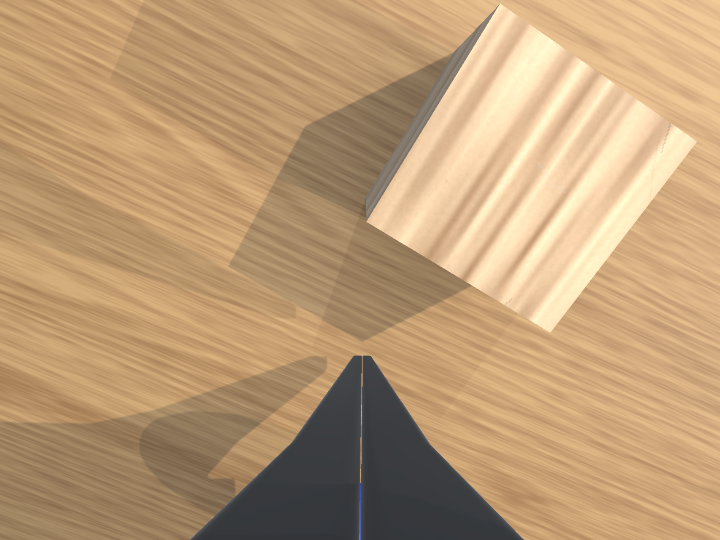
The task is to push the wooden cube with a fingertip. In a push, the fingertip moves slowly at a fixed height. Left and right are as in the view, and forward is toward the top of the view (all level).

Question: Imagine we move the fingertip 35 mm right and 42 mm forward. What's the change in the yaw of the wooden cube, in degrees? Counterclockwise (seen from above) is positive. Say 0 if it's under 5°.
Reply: 26

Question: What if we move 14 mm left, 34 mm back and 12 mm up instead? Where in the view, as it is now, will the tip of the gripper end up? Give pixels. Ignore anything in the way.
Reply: (314, 486)

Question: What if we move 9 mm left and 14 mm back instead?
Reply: (334, 403)

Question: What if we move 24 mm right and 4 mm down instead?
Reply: (438, 356)
